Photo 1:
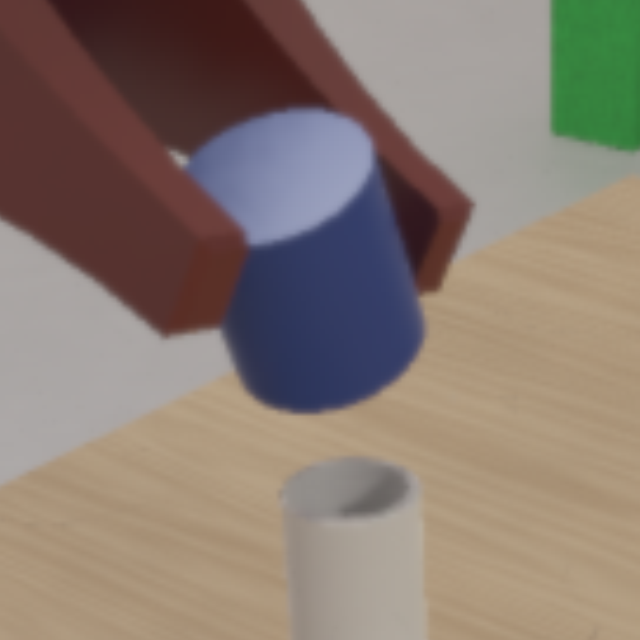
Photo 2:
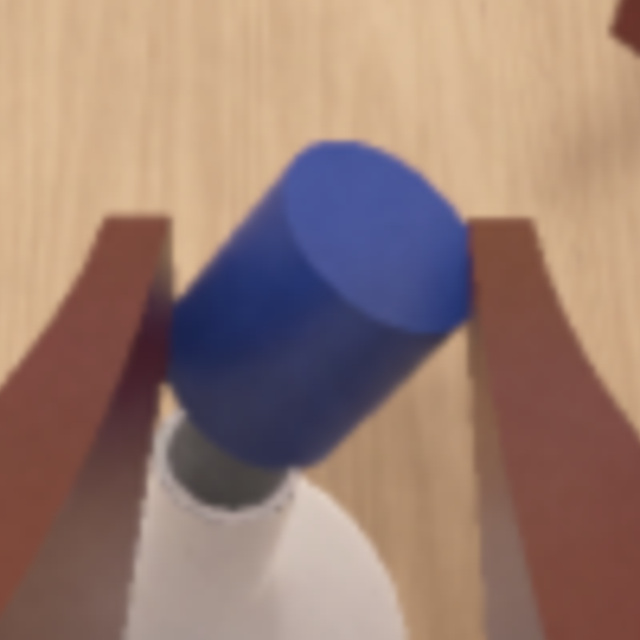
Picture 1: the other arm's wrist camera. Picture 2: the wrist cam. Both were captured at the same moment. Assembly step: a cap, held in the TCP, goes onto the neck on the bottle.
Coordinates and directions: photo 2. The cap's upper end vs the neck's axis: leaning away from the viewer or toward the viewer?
away
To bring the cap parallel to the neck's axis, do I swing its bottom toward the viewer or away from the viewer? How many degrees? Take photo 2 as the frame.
6° away
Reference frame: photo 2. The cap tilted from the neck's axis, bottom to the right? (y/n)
no
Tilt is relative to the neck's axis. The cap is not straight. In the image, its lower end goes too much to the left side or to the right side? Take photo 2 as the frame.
left
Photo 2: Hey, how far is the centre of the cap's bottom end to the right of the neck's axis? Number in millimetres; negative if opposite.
0.4
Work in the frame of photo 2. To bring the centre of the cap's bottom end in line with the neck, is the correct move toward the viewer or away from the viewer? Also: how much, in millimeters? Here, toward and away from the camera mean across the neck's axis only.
1.7 mm away
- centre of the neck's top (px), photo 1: (350, 488)
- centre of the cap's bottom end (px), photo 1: (331, 346)
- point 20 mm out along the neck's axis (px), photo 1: (342, 310)
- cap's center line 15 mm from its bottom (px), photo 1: (290, 232)
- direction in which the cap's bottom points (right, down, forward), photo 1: [0.25, 0.67, 0.70]
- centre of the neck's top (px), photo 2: (228, 455)
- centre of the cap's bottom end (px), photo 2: (254, 375)
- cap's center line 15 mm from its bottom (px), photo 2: (342, 280)
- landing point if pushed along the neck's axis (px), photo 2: (229, 470)
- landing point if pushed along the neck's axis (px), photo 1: (338, 483)
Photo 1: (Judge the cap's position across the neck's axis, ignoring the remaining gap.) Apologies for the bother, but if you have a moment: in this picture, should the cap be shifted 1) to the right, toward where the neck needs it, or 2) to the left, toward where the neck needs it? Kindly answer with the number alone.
1
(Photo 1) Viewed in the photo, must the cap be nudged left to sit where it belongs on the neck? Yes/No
No
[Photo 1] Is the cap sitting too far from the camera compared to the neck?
Yes
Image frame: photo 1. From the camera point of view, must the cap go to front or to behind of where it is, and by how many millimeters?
To front, 1.1 mm
